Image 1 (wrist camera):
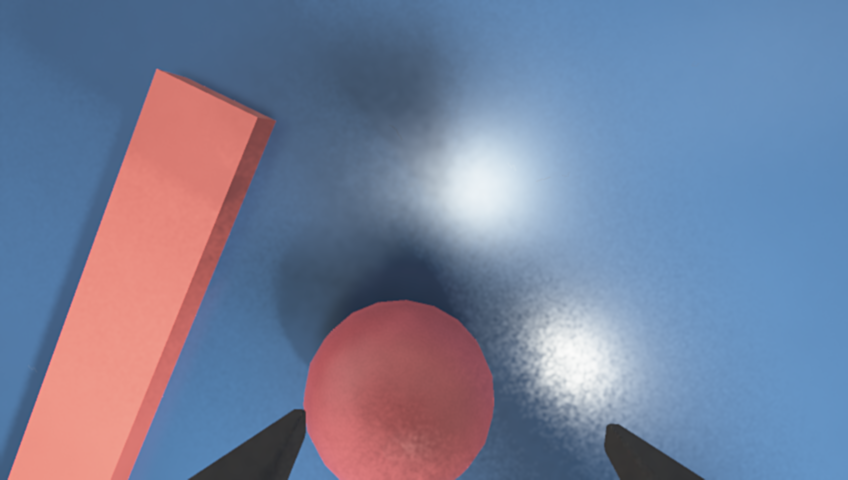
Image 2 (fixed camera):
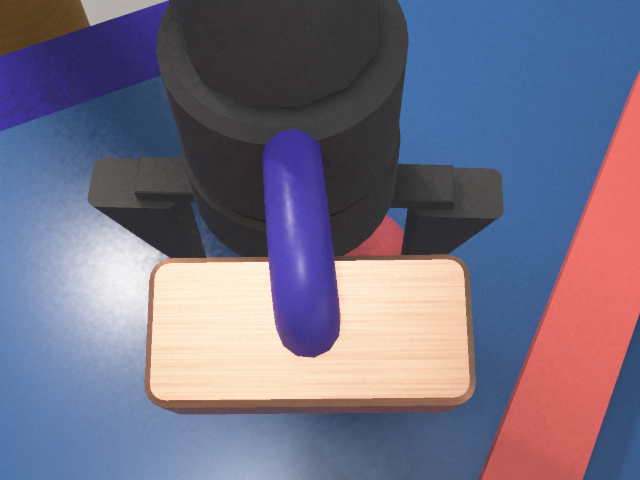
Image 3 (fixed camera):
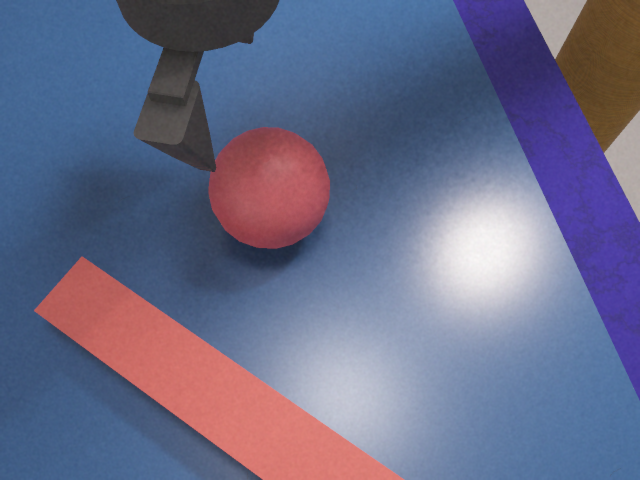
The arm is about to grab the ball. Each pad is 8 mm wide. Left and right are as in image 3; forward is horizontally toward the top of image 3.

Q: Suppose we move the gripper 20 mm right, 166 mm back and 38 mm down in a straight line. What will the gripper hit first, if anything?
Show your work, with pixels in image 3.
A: Path of the gripper's tip: (227, 101) to (262, 455)
Height above the table: 90 mm to 52 mm
Nothing is in the way.
Answer: Nothing
